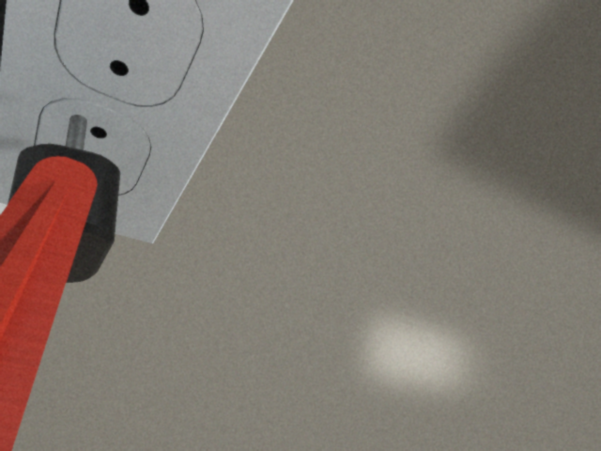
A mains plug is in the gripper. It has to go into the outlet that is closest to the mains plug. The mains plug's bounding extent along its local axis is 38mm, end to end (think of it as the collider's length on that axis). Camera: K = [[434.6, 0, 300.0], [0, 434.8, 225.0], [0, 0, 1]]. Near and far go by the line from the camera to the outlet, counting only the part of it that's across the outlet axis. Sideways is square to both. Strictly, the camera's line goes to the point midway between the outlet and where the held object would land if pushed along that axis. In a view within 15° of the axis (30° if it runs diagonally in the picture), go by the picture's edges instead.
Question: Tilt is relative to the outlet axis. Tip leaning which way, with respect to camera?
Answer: Toward the camera.
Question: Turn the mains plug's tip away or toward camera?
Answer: away
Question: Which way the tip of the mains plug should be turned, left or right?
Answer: It should be turned to the right.
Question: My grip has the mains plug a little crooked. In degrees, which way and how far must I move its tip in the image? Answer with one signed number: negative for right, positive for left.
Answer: -9°
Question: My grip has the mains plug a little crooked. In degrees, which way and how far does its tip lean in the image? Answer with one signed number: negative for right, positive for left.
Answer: 9°
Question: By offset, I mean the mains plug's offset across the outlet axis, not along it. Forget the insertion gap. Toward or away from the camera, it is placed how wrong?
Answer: Too much toward the camera
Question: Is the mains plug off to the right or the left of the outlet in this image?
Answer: The left
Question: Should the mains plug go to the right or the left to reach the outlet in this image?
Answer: The right
